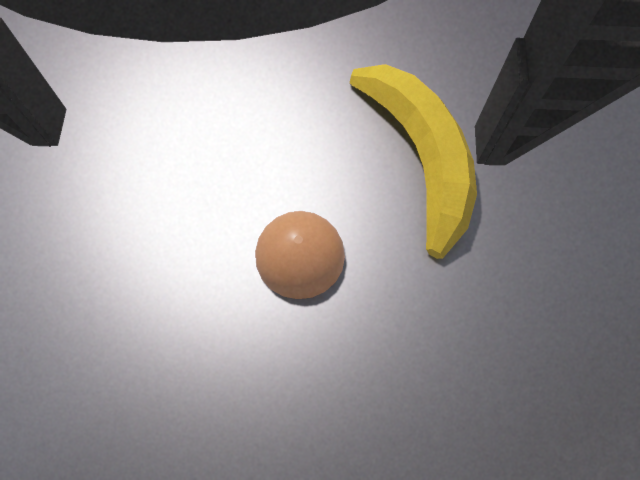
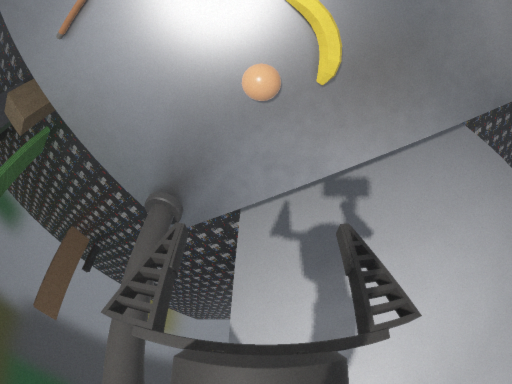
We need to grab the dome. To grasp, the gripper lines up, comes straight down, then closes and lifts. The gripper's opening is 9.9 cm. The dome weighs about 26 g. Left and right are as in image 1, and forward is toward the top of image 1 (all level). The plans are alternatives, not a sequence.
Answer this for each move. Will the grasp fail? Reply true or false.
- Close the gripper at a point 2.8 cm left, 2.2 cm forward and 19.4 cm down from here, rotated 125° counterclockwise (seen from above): true
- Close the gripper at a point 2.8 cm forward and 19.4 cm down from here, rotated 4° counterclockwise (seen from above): true
